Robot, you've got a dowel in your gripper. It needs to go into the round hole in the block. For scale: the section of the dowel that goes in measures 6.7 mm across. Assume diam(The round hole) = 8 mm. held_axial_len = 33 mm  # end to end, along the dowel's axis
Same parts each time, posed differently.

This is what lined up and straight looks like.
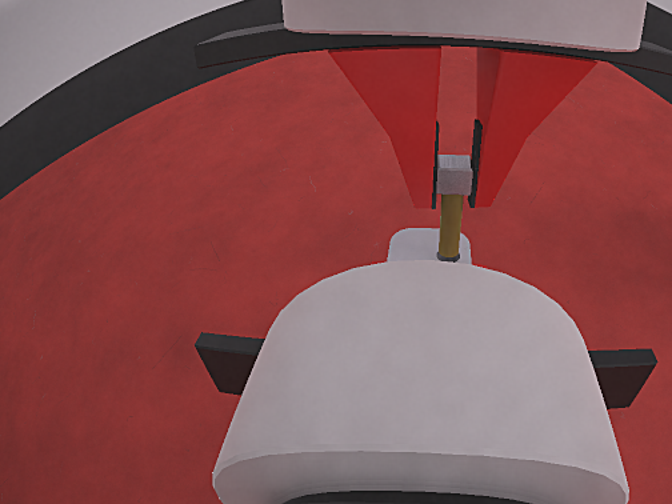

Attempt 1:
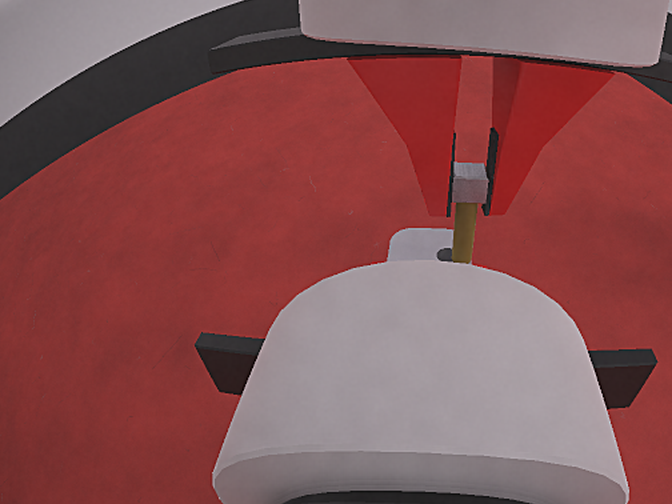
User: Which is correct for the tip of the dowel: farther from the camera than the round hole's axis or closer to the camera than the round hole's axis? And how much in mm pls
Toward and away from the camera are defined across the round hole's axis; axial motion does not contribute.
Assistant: 1.0 mm closer
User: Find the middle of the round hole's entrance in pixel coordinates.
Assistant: (448, 255)

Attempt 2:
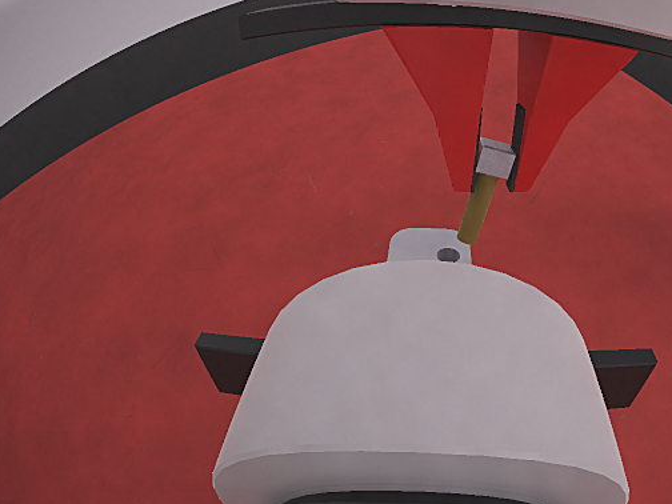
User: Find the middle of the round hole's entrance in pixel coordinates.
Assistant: (448, 255)

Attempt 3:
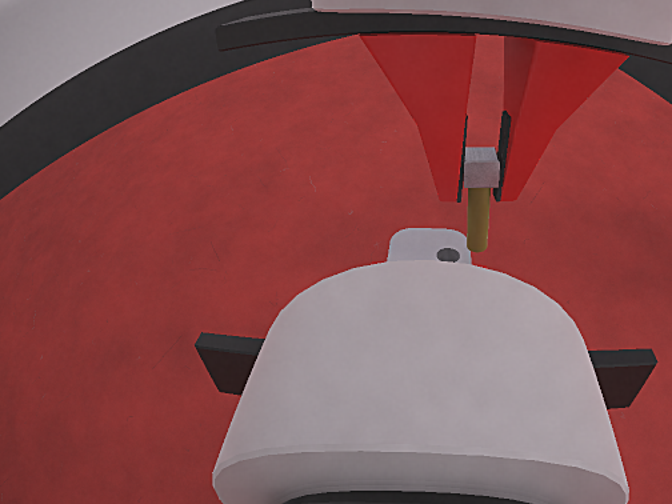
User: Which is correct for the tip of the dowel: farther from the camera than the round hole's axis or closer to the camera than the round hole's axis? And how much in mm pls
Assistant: 0.0 mm
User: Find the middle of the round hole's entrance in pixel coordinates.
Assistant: (448, 255)

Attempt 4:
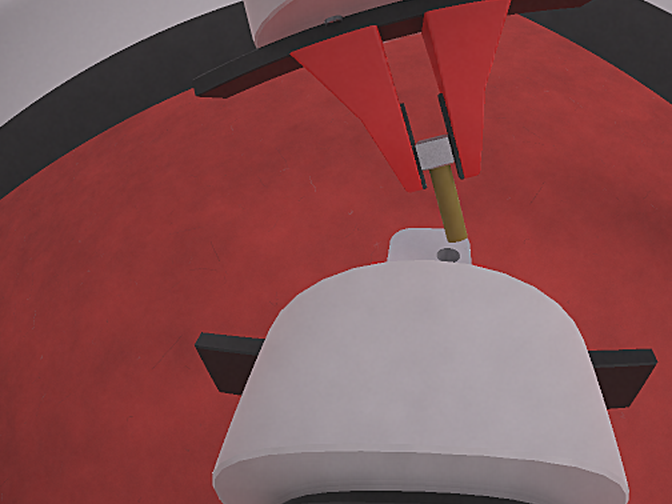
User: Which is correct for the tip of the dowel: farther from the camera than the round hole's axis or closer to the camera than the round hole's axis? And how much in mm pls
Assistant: 0.9 mm closer
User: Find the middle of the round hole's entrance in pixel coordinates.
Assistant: (448, 255)

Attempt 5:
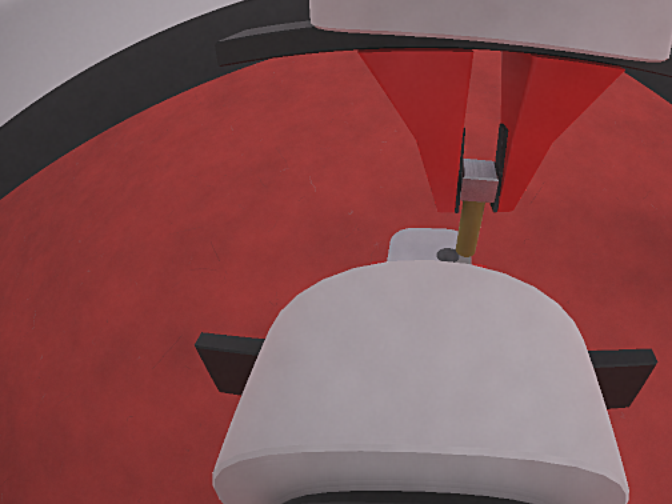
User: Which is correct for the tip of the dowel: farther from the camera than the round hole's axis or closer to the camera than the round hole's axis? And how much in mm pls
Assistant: 1.3 mm farther
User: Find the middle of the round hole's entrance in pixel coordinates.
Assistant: (448, 255)

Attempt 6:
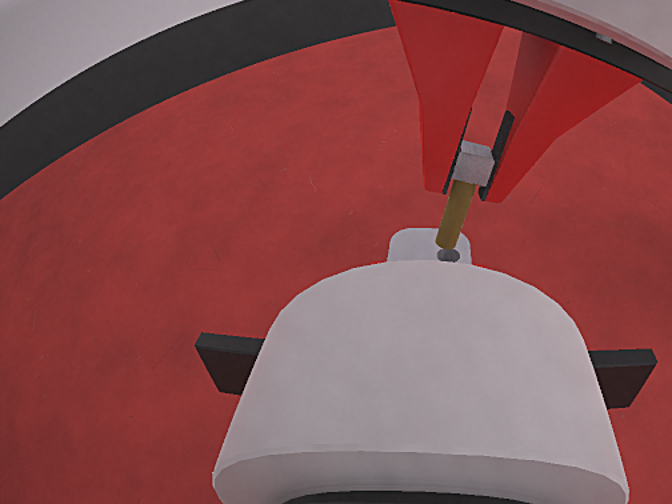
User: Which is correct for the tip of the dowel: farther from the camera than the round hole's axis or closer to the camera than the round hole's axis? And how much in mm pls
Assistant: 3.5 mm closer
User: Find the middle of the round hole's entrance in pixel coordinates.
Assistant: (448, 255)

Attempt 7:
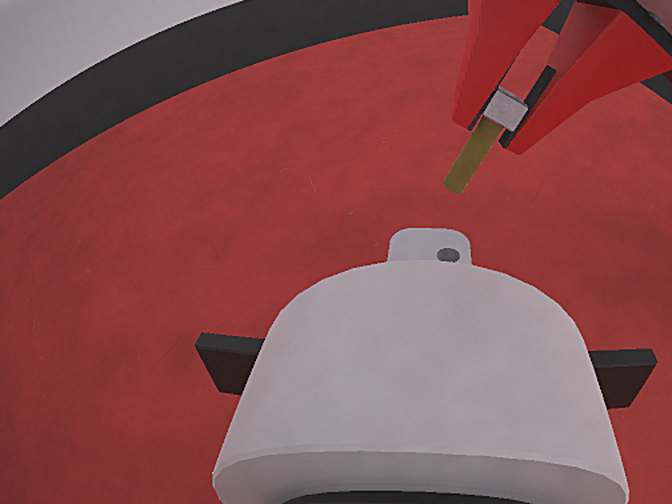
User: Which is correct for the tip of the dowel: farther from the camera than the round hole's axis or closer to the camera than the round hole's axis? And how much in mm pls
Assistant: 1.3 mm farther
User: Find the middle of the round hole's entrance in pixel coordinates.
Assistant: (448, 255)
